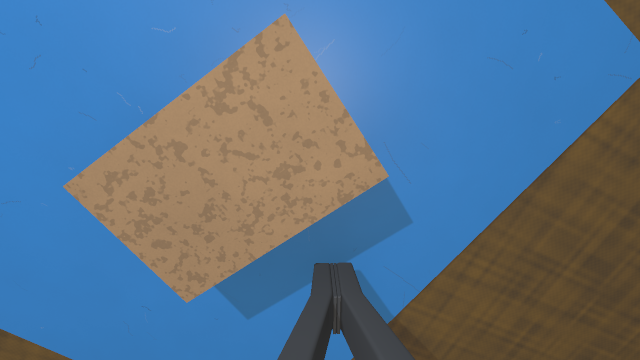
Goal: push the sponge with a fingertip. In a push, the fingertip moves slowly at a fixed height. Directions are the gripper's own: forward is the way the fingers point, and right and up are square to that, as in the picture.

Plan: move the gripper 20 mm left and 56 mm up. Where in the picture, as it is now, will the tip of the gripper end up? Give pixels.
(290, 180)

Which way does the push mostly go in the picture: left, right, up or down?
up

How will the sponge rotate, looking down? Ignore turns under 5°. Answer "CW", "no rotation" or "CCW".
CCW

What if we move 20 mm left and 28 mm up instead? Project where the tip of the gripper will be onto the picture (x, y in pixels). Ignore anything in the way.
(293, 234)
